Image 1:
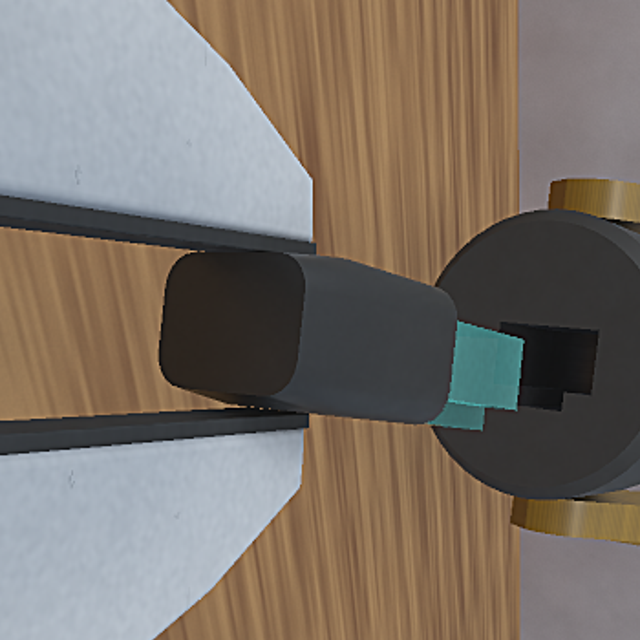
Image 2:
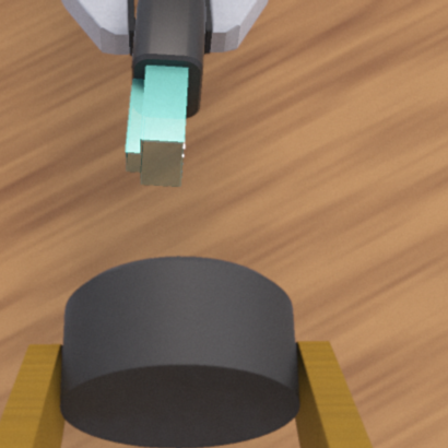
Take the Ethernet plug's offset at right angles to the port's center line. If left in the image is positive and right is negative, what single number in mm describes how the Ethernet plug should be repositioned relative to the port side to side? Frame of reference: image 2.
-2.2 mm
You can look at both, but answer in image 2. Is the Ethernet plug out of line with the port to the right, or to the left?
left
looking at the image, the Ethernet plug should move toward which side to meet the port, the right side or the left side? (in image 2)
the right side
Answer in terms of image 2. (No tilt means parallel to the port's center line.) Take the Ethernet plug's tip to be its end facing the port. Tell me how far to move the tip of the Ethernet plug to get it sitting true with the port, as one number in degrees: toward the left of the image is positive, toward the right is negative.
-3°
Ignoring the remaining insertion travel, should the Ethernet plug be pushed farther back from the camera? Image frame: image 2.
Yes.
